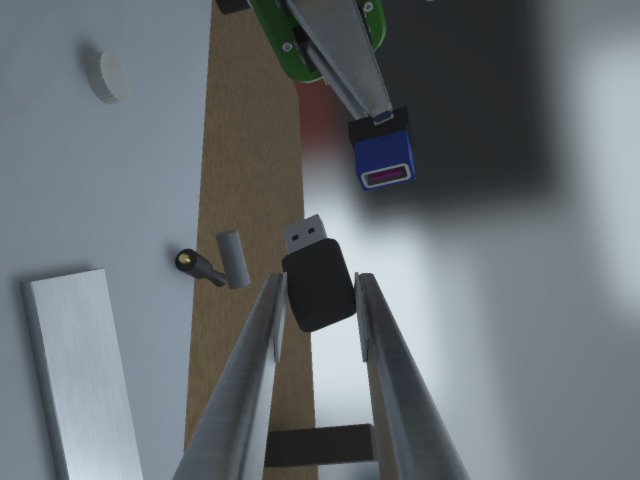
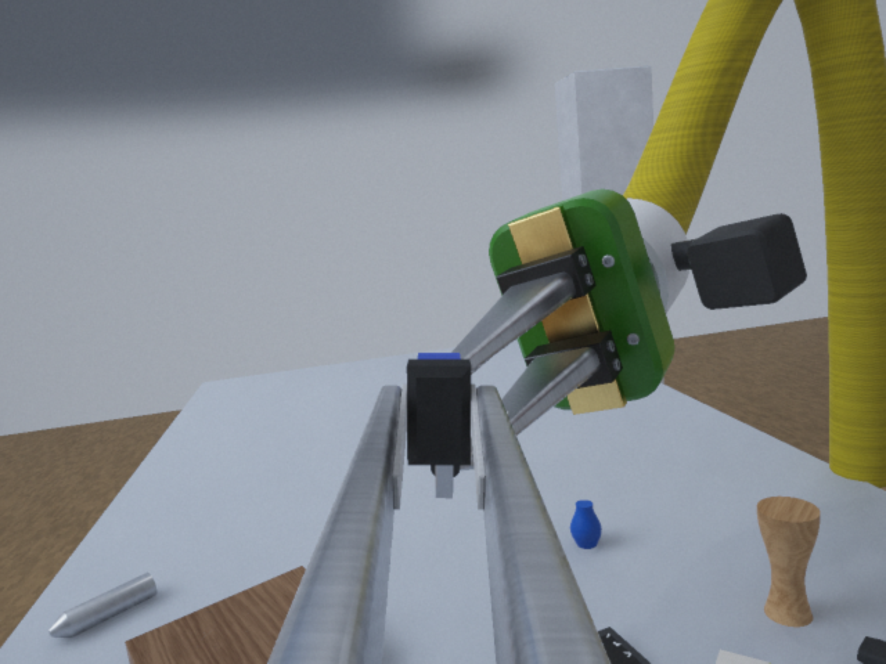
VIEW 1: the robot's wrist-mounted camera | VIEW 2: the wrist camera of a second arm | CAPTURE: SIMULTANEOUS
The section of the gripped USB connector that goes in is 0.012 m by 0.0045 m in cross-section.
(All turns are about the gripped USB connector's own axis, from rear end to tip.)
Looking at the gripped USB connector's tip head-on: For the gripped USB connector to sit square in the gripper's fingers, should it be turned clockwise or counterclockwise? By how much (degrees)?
counterclockwise, 22°
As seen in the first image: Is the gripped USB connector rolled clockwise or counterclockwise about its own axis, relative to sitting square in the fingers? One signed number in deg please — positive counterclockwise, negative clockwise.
+22
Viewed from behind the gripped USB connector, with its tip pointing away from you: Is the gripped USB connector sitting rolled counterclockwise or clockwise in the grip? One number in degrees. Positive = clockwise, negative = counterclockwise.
-22
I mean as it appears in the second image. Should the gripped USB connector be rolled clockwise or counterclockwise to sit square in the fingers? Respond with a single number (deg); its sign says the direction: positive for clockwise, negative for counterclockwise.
-22
